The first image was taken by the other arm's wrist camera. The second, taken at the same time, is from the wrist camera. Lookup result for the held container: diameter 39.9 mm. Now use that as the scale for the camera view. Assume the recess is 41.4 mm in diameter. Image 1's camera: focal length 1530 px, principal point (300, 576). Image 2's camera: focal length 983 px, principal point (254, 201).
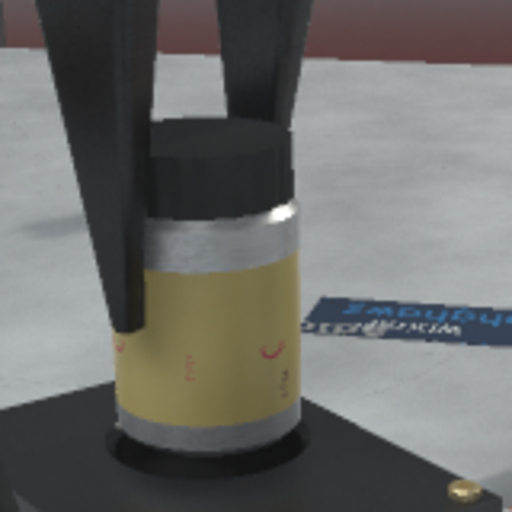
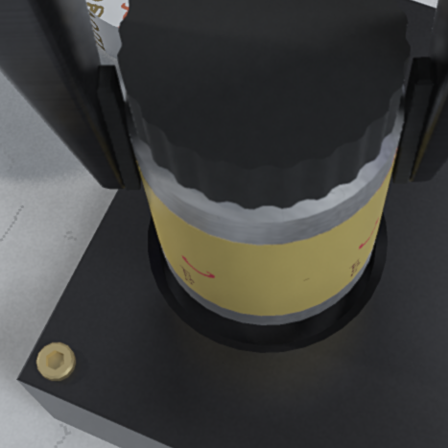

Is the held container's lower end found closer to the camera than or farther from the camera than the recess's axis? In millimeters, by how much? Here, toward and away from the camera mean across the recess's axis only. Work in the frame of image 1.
closer, 0.5 mm
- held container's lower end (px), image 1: (210, 422)
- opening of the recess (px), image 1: (208, 436)
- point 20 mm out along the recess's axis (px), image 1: (204, 350)
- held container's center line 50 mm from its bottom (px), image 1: (200, 194)
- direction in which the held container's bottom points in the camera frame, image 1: [0.01, 0.88, 0.47]
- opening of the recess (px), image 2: (267, 236)
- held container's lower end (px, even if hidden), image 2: (267, 225)
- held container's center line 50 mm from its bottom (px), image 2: (264, 85)
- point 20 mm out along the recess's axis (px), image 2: (266, 191)
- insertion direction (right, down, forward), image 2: [0.02, 0.41, 0.91]
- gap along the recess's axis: 3.4 mm
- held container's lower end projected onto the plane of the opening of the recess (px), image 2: (267, 232)
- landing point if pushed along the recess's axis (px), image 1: (210, 437)
